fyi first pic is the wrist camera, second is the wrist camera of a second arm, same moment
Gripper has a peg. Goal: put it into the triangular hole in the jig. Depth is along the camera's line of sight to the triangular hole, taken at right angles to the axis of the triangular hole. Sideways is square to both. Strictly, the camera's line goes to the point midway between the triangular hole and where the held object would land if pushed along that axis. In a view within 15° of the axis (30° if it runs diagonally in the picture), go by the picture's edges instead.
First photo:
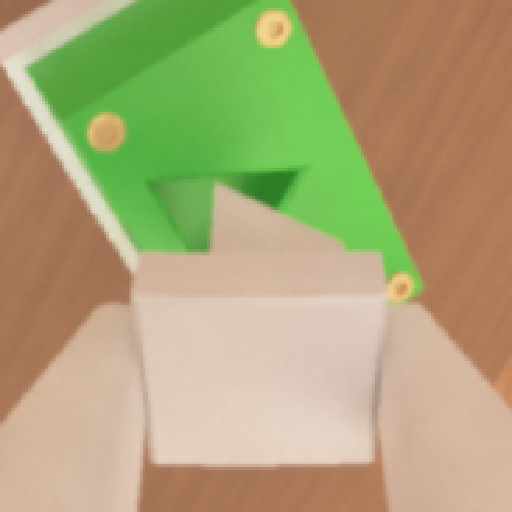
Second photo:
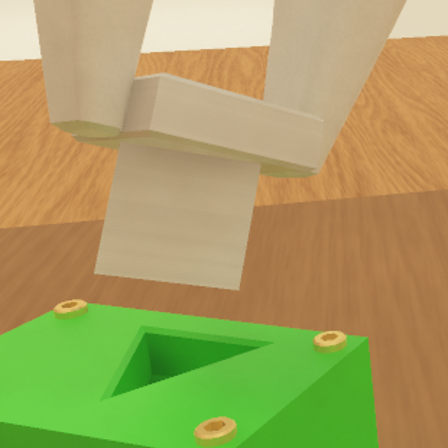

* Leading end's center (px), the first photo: [259, 243]
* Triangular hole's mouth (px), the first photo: [228, 220]
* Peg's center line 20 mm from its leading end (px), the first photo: [259, 317]
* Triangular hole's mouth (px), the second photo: [174, 354]
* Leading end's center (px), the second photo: [171, 281]
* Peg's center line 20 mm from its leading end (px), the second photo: [190, 181]
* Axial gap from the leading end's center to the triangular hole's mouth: 16 mm
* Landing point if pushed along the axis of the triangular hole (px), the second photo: [183, 356]
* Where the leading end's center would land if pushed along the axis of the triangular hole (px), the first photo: [224, 210]

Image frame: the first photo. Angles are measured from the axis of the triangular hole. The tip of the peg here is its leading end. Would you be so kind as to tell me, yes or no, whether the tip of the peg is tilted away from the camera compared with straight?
Yes

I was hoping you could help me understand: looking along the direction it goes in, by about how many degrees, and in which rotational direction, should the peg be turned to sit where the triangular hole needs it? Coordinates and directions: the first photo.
24° counterclockwise

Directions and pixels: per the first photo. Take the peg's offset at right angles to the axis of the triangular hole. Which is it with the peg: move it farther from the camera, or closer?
Move it farther from the camera, 2 mm.

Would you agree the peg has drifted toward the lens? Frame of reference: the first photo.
Yes

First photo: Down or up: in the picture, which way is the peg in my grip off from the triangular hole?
up

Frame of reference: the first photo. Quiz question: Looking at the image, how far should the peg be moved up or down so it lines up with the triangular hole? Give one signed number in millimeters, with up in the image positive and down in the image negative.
-1 mm

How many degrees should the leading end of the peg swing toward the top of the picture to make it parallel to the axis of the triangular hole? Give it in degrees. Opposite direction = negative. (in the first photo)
-25
